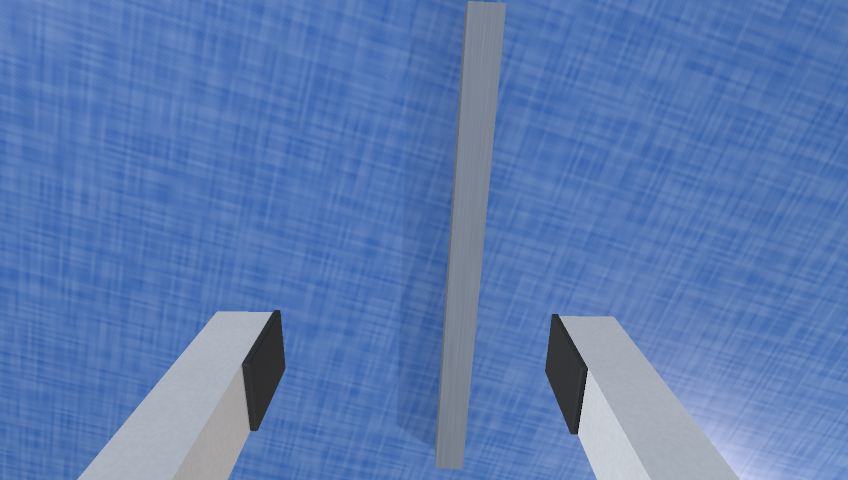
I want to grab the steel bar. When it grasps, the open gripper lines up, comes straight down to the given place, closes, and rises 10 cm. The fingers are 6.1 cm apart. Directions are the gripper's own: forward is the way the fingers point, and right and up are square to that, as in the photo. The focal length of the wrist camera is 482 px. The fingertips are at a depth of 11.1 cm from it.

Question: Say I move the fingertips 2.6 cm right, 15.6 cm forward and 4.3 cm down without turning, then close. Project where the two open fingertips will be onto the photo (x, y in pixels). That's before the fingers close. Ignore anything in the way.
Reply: (408, 259) and (516, 261)

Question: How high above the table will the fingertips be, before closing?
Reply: 0.7 cm

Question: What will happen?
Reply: It's held firmly, and lifts cleanly.

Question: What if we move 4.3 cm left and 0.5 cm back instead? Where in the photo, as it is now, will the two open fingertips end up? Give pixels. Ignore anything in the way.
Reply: (80, 350) and (360, 353)

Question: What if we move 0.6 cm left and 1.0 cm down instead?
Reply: (260, 377) and (517, 380)

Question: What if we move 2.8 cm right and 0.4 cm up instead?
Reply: (406, 324) and (672, 327)

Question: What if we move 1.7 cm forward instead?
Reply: (301, 304) and (531, 307)

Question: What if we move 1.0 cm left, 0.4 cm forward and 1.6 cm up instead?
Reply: (235, 268) and (505, 272)

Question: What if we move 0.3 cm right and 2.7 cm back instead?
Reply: (261, 420) and (603, 424)
